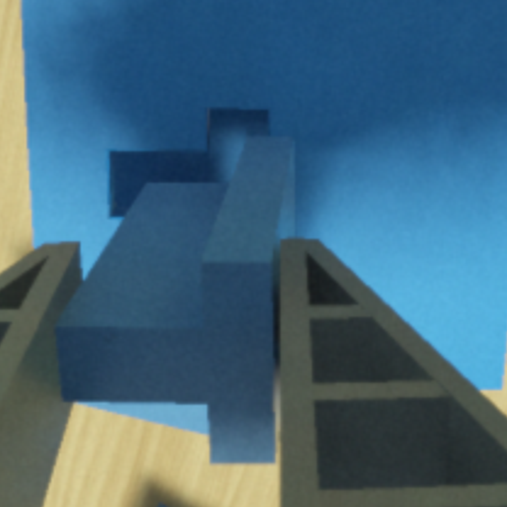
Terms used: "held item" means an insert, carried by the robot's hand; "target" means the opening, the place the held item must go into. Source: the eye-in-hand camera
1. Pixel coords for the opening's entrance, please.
(188, 186)

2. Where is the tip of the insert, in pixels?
(220, 209)

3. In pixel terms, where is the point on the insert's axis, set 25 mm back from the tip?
(202, 259)

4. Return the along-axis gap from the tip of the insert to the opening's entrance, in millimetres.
6.6

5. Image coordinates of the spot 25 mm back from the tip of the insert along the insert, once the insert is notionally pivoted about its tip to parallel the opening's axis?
(211, 272)

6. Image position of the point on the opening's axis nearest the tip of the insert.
(184, 199)

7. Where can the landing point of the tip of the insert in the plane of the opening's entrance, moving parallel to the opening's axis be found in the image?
(223, 195)

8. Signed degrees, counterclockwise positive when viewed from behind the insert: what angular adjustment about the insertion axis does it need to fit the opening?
-2

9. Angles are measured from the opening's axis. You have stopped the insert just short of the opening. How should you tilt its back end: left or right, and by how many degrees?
Right, 3°

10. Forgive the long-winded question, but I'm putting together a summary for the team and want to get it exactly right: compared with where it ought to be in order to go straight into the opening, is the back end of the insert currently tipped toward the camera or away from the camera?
Toward

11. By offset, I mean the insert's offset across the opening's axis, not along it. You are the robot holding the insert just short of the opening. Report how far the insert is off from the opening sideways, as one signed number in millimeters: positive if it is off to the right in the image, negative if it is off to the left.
+5.9 mm

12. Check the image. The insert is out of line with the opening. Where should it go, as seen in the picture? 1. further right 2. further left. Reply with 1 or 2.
2
